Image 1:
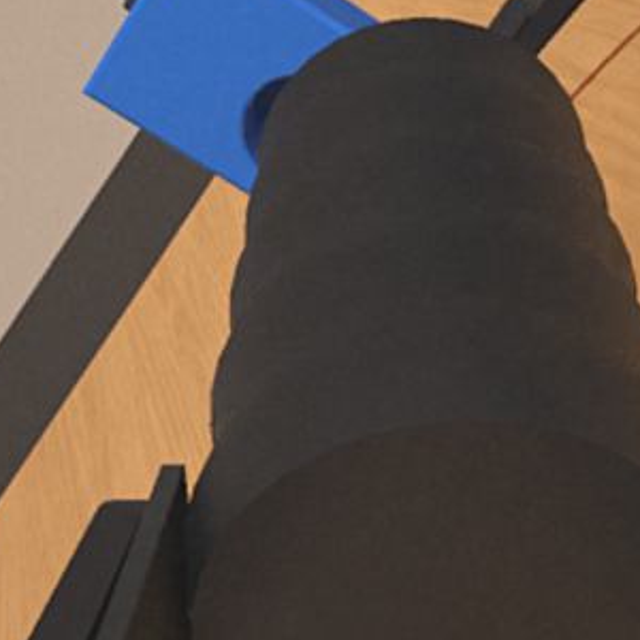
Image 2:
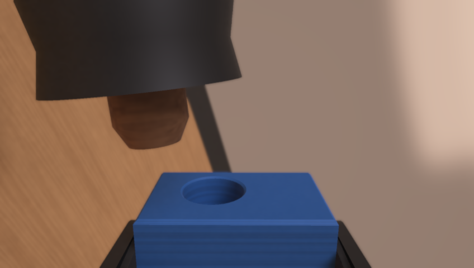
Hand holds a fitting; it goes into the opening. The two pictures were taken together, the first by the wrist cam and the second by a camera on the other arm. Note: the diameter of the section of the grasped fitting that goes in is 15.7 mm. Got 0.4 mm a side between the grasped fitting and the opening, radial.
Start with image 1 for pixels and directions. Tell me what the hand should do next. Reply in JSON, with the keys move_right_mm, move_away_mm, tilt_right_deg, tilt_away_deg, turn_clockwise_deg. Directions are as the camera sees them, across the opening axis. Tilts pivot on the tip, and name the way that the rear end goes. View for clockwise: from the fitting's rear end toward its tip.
{"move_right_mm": -15.7, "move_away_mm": 9.2, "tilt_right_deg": -4, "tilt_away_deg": -5, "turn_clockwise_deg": 0}
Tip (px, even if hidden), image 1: (419, 134)
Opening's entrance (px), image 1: (300, 133)
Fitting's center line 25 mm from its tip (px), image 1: (427, 226)
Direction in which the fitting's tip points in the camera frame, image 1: [-0.04, -0.46, 0.89]
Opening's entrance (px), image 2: (213, 189)
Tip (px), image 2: (154, 142)
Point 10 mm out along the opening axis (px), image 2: (212, 153)
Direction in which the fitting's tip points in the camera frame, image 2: [0.10, 0.97, 0.21]
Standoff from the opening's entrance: 17.6 mm
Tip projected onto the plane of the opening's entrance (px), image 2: (159, 216)
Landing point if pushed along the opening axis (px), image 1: (421, 95)
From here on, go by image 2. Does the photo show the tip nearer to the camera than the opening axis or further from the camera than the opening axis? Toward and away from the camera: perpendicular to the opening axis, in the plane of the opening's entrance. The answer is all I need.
Nearer
